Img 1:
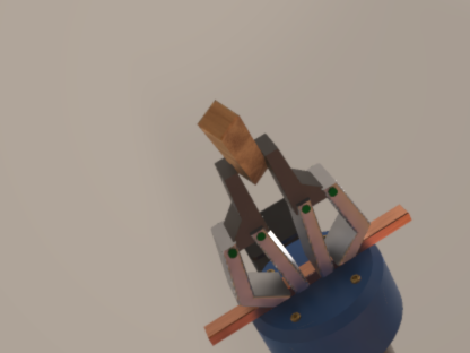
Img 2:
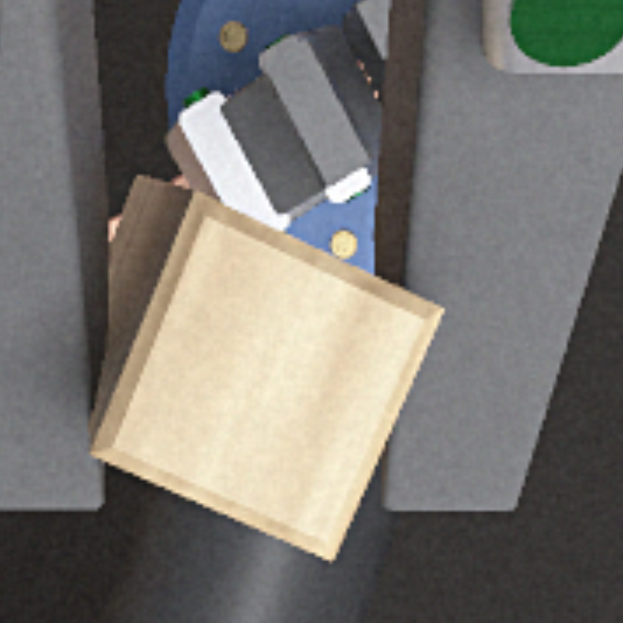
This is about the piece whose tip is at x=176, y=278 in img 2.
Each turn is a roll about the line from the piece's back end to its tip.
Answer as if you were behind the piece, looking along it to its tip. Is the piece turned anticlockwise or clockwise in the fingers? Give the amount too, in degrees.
24° clockwise
